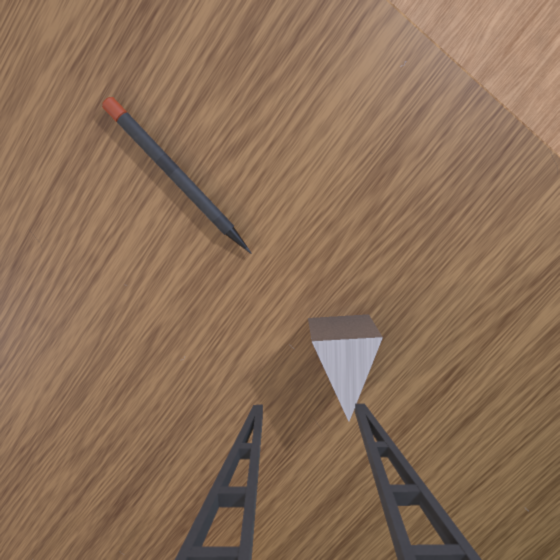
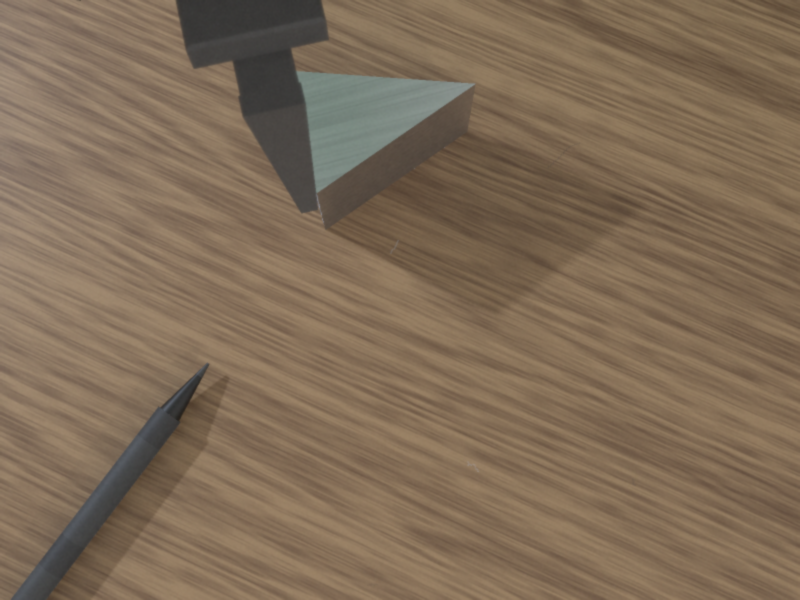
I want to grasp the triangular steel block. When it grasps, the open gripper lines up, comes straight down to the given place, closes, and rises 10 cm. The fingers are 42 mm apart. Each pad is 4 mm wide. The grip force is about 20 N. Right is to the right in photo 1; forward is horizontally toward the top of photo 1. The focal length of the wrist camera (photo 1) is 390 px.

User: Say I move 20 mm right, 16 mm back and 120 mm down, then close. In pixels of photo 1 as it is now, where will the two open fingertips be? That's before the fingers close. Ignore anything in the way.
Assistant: (297, 335) and (352, 334)

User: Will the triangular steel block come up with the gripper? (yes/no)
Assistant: no

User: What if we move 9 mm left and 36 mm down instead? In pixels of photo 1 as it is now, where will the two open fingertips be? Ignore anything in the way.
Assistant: (250, 369) and (326, 368)

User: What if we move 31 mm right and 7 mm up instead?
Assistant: (332, 418) and (427, 416)

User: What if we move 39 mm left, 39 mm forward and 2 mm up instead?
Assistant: (170, 332) and (268, 330)

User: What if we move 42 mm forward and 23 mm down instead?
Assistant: (264, 305) and (350, 303)

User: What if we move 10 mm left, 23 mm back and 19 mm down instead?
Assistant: (246, 425) and (327, 424)

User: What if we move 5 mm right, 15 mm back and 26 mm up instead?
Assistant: (273, 477) and (377, 476)

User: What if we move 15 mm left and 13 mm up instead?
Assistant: (226, 427) and (324, 426)

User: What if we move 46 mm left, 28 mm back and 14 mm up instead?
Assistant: (158, 480) and (253, 479)
